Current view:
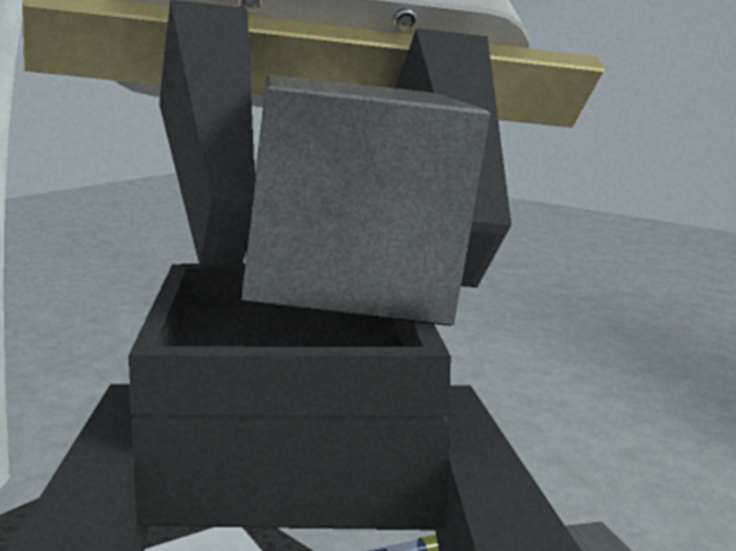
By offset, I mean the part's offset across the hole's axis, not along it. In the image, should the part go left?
Yes
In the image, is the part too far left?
No
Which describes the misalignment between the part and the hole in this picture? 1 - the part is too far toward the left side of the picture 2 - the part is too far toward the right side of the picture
2
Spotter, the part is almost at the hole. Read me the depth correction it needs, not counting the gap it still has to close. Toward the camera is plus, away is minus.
+3.9 mm
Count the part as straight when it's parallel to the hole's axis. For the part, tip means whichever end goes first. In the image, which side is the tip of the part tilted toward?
Left
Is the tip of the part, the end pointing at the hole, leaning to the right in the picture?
No
